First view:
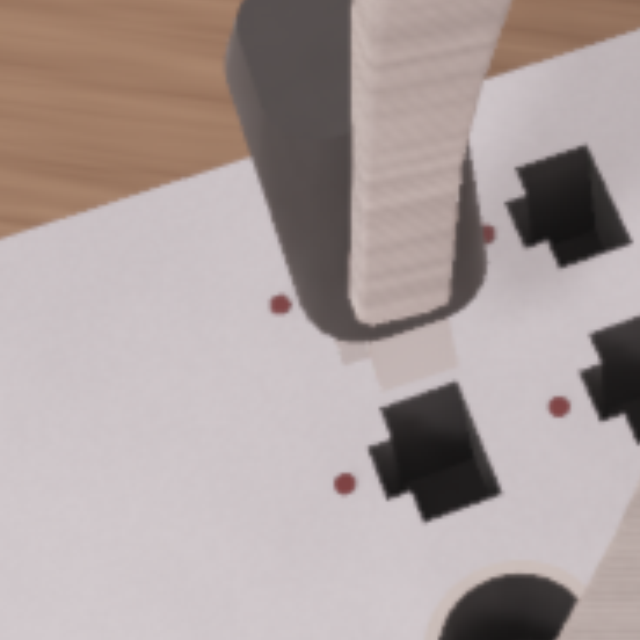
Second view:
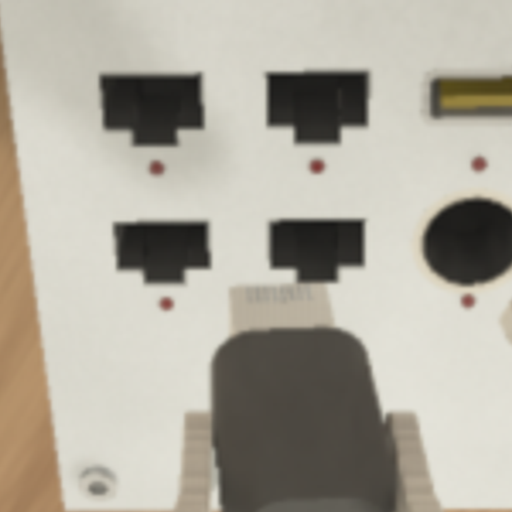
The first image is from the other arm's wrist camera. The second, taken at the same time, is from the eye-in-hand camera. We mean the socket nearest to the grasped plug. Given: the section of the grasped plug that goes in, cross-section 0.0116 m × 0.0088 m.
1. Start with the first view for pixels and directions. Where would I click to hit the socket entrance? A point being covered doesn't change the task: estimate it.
[440, 450]

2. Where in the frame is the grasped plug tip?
[399, 321]

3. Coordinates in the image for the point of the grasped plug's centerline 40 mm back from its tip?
[337, 64]

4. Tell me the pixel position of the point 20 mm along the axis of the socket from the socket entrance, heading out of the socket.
[411, 333]

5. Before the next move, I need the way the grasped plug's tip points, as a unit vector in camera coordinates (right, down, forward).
[-0.03, 0.46, 0.89]

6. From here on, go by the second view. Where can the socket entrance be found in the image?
[316, 244]

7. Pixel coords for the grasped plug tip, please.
[276, 306]

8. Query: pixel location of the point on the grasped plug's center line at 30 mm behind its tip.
[302, 464]

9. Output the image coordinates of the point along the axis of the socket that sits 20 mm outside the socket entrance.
[319, 331]

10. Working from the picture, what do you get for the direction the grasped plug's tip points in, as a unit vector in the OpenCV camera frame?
[-0.07, -0.62, 0.78]

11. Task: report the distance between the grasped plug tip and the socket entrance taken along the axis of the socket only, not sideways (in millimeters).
14.3 mm

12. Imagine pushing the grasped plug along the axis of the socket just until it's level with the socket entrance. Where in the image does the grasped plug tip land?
[277, 245]

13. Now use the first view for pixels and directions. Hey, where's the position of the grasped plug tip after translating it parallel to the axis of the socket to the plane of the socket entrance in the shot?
[420, 404]

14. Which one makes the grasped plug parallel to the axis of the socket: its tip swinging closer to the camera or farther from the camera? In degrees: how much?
closer, 6 degrees

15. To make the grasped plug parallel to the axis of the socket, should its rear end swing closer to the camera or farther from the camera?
farther

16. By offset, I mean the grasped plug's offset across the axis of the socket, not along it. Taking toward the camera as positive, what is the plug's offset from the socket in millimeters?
-5.0 mm

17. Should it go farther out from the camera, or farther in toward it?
Farther in toward the camera, 5.0 mm.

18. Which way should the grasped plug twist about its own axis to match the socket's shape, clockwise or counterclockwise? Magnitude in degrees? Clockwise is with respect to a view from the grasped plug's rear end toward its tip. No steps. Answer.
counterclockwise, 2 degrees

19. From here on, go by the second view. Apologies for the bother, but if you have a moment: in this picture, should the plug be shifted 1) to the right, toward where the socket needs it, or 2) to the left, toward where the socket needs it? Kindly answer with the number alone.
1

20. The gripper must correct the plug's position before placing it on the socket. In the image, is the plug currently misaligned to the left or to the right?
To the left
